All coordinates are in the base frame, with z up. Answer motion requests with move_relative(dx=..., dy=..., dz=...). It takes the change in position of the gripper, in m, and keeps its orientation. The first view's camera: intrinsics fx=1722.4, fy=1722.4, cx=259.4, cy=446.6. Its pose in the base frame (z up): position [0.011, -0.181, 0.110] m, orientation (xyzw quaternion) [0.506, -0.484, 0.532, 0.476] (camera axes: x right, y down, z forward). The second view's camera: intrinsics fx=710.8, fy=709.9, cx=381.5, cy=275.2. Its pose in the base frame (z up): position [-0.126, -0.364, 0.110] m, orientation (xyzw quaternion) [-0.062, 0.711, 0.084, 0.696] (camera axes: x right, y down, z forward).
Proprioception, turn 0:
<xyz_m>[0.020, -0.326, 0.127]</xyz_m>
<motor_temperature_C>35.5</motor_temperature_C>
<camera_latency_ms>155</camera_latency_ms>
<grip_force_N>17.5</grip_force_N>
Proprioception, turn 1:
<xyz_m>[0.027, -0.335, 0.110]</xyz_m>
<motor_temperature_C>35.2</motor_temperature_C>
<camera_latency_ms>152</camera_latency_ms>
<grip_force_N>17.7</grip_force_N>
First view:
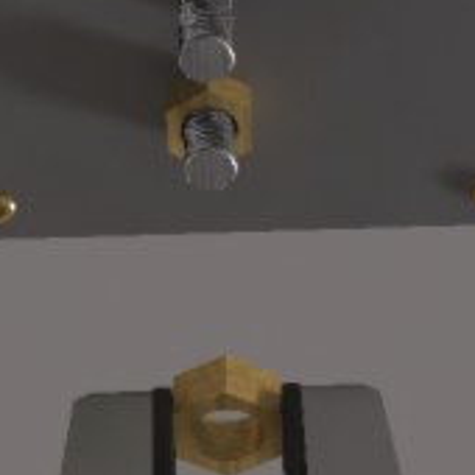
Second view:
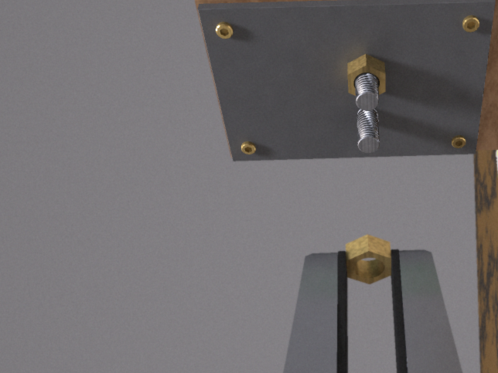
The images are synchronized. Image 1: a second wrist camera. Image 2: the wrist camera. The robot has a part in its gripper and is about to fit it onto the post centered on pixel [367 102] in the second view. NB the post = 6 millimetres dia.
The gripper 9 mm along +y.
move_relative(dx=0.000, dy=0.009, dz=0.000)

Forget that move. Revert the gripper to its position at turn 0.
move_relative(dx=-0.007, dy=0.009, dz=0.017)

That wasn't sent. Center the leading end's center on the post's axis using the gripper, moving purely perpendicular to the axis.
move_relative(dx=-0.004, dy=-0.005, dz=-0.001)
